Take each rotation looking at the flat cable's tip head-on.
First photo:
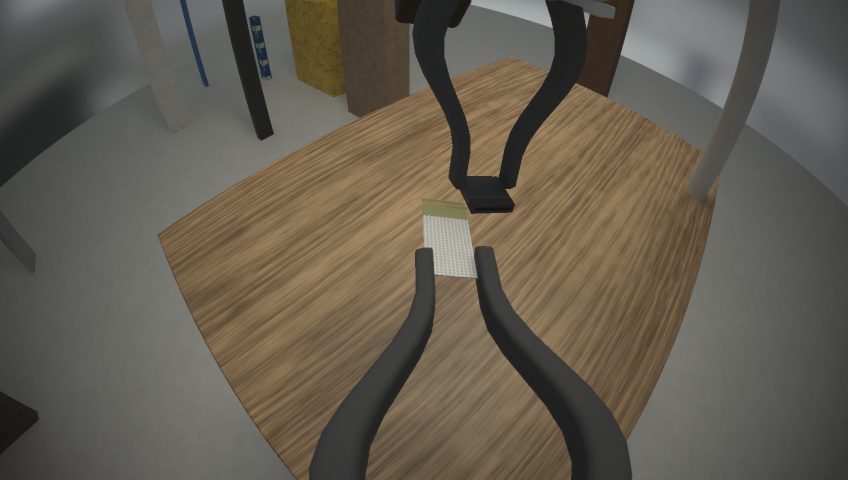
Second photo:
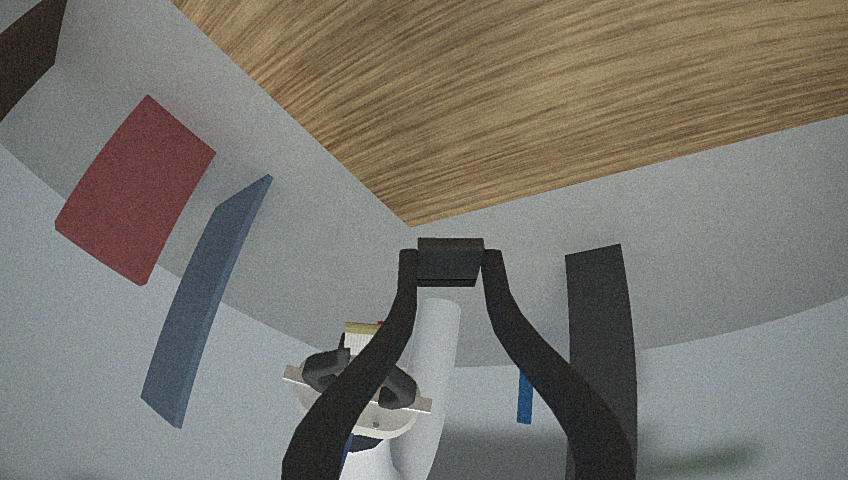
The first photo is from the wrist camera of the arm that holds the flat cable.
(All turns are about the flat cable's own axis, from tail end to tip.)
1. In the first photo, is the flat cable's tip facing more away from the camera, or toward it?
away
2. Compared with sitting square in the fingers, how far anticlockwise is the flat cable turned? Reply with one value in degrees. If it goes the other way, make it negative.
10
